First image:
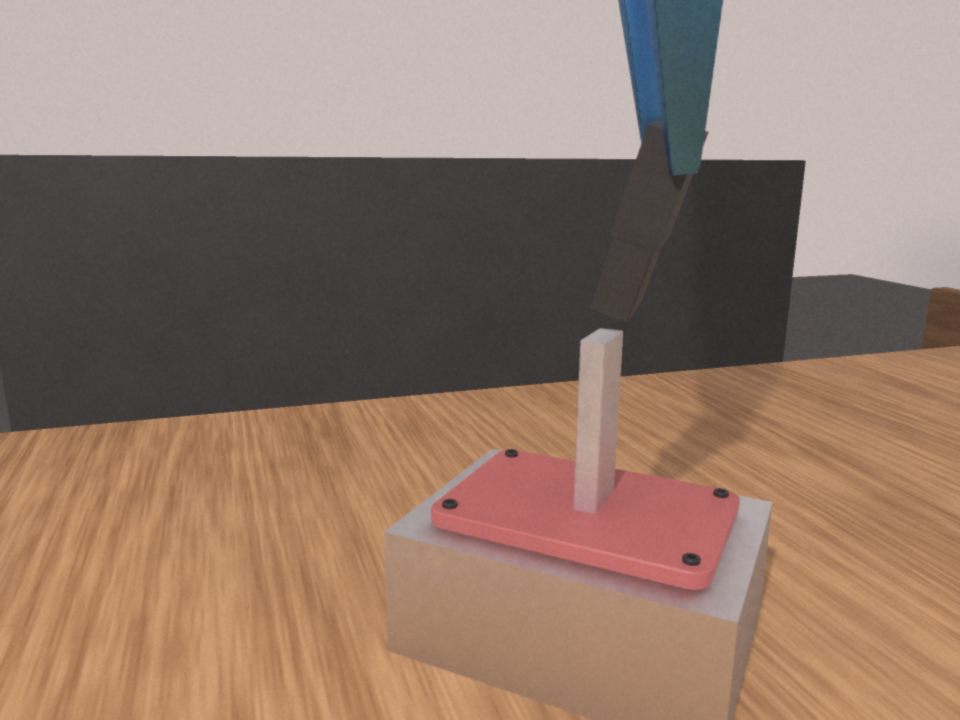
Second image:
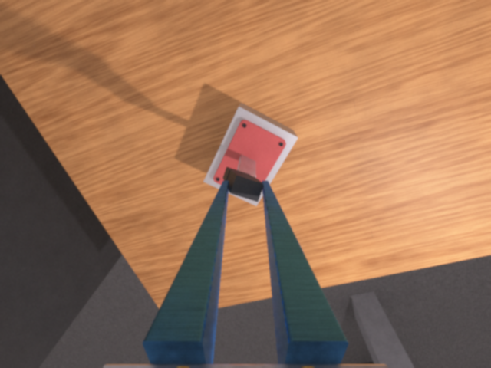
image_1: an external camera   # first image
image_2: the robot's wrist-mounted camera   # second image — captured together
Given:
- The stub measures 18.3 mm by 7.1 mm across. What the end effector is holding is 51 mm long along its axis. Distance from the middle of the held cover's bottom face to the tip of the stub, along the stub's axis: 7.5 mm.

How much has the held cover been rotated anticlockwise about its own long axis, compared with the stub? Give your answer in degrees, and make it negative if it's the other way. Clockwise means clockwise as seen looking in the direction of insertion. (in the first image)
+6
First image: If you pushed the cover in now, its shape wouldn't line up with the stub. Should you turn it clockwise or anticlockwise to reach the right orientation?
Turn it clockwise.
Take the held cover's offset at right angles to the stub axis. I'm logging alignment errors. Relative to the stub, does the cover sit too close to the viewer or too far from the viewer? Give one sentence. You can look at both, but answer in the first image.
It sits too far from the viewer.
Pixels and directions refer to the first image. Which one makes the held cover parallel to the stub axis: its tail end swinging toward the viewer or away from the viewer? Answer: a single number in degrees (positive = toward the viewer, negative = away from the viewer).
-11
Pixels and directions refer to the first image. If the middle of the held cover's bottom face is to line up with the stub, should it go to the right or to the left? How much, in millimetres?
4 mm left
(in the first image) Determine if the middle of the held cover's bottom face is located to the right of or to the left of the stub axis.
Right
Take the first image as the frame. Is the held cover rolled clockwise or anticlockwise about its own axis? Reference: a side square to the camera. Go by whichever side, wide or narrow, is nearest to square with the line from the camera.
Clockwise
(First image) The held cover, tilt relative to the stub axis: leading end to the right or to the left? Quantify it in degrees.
15° left
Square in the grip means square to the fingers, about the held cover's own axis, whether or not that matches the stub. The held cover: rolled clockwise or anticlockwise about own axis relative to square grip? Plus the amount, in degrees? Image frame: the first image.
20° clockwise
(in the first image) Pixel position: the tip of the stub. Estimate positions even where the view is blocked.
(602, 335)
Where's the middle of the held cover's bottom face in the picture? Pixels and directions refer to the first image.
(616, 304)
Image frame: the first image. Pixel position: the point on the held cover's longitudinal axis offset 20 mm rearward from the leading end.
(639, 240)
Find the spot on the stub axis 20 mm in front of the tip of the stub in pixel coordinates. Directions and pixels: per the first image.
(606, 264)
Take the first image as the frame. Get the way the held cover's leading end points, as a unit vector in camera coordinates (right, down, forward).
[-0.23, 0.86, 0.46]
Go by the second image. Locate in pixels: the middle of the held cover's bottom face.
(236, 176)
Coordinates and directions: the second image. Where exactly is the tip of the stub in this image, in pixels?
(245, 178)
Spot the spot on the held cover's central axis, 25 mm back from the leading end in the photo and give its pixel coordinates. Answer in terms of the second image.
(241, 181)
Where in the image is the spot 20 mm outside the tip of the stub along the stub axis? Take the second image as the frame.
(245, 187)
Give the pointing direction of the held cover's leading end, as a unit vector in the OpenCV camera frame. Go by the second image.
[-0.19, -0.20, 0.96]
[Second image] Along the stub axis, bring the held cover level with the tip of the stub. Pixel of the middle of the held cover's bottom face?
(236, 173)
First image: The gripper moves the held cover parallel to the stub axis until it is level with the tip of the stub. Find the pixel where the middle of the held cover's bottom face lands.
(615, 329)
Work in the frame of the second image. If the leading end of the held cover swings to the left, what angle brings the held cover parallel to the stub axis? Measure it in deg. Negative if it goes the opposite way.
-11
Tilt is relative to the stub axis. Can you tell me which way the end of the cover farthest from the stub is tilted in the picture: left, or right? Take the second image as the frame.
Right
